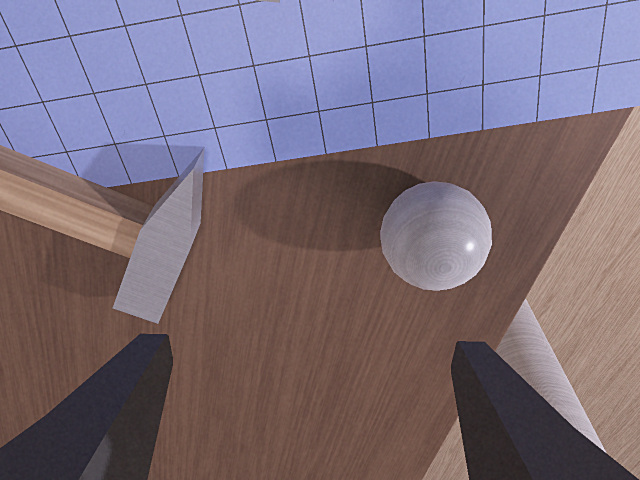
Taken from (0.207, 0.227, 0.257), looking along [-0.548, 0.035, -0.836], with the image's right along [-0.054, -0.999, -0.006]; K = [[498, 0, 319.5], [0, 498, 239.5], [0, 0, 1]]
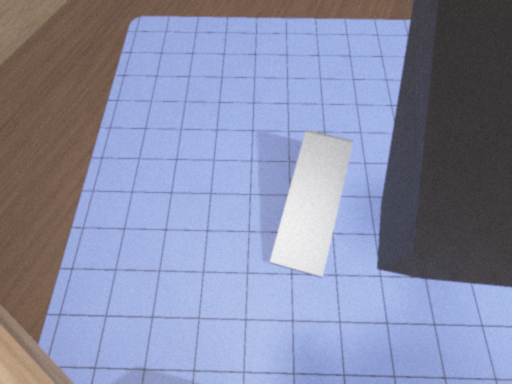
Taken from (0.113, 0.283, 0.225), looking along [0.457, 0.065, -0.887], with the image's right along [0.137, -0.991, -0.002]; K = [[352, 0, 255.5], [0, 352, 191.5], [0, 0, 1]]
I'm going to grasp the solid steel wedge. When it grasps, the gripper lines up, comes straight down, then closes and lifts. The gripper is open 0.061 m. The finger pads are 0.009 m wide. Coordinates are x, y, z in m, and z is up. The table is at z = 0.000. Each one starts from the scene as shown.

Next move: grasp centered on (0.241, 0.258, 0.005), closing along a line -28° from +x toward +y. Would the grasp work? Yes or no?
No

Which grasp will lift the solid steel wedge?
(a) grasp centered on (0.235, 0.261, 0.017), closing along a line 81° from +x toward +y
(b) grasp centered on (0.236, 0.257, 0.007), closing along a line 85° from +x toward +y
(b)

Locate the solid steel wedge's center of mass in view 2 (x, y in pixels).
(316, 186)

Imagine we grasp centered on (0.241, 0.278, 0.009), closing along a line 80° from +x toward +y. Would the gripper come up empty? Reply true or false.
true

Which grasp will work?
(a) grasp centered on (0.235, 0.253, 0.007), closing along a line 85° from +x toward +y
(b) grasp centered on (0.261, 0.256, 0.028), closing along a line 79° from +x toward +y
(a)
